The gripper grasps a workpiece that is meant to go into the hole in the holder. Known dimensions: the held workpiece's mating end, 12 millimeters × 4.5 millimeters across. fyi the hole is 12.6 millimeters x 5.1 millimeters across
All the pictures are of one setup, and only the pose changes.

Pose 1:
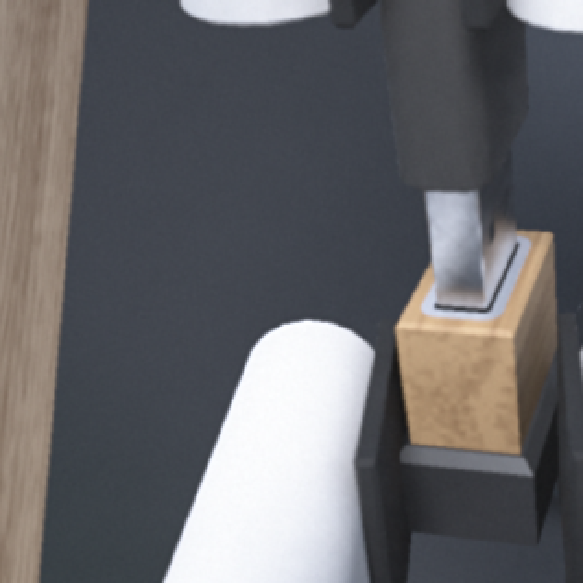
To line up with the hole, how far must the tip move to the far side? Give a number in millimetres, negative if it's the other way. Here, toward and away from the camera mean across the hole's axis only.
0
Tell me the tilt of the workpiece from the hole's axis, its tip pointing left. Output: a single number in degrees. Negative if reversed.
0.0
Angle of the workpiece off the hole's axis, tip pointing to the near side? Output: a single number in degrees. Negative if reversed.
0.0
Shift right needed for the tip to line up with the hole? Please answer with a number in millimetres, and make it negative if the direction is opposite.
0
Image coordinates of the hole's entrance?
[478, 274]
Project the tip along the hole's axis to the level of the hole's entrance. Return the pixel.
[478, 274]

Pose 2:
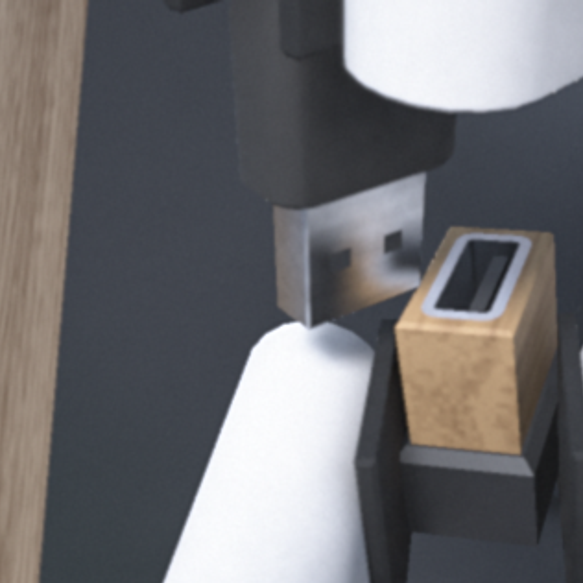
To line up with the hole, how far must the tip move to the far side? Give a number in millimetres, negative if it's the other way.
3
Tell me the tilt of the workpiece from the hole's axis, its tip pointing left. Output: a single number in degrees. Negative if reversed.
8.3
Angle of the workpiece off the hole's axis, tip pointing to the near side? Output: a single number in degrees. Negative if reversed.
-2.5
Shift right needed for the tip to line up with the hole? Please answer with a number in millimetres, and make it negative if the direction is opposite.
11
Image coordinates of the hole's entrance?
[478, 274]
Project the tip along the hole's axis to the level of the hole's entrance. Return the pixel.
[352, 308]

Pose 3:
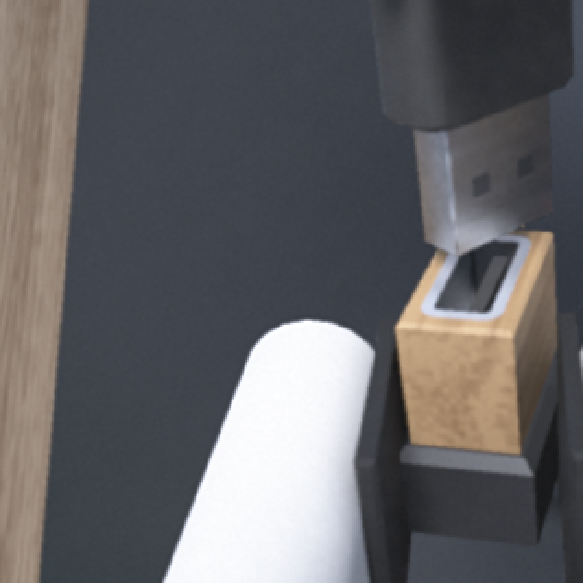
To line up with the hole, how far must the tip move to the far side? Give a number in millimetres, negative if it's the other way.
-4
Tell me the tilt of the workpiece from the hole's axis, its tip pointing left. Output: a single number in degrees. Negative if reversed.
0.4
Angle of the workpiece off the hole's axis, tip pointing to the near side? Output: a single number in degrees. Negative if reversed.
2.2
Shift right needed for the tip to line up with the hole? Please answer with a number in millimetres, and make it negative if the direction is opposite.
-1
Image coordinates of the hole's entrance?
[478, 274]
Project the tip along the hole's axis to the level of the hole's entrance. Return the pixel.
[491, 249]

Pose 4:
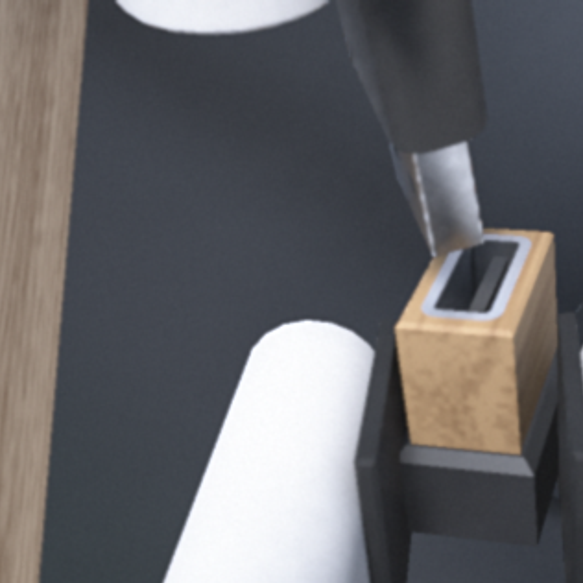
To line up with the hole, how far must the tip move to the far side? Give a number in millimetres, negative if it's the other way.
-1
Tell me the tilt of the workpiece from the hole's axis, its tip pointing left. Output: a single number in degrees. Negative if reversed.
-3.8
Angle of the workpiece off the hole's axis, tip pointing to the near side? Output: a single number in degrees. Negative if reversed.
-11.8
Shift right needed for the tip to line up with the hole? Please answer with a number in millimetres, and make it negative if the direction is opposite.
3
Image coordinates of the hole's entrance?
[478, 274]
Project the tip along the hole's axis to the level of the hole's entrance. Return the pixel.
[445, 273]
